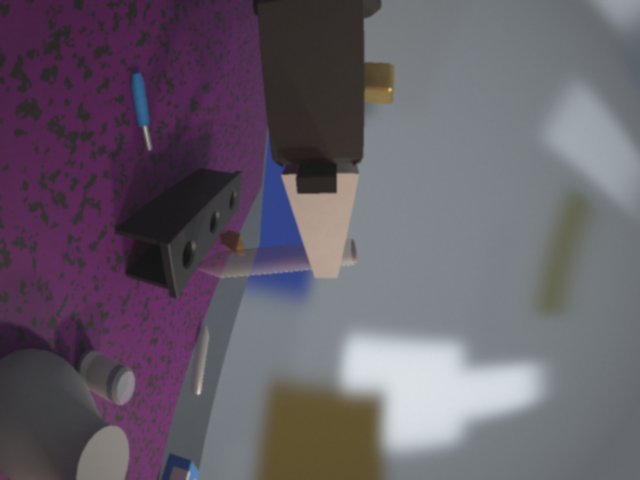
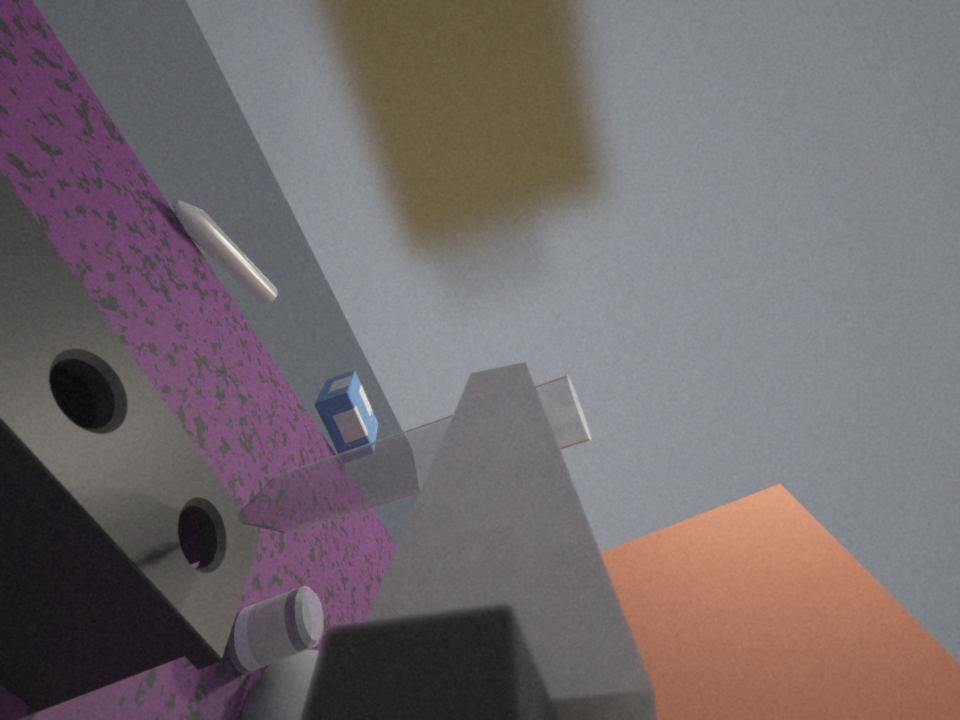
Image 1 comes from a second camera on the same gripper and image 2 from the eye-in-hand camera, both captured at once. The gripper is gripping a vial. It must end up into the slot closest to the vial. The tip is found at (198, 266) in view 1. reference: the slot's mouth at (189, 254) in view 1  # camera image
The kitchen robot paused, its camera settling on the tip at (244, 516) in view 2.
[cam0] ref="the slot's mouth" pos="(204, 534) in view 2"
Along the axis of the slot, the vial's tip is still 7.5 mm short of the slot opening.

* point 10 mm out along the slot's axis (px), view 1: (203, 257)
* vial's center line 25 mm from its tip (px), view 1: (237, 263)
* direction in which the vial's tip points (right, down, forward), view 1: [-0.99, 0.10, -0.07]
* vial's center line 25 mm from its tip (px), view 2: (321, 491)
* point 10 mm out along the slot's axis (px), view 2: (242, 520)
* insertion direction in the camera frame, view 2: [-0.94, 0.33, -0.06]
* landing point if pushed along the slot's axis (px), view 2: (217, 526)
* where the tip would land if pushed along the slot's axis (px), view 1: (187, 263)

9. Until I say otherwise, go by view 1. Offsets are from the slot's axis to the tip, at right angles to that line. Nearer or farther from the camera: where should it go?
nearer

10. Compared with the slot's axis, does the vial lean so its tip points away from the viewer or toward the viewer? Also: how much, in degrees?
away, 3 degrees

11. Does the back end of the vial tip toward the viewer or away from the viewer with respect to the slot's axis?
toward

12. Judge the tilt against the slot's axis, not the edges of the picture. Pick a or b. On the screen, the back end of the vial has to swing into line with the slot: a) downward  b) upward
a

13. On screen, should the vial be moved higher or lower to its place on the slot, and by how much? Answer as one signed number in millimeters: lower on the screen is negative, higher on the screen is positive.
+6.0 mm
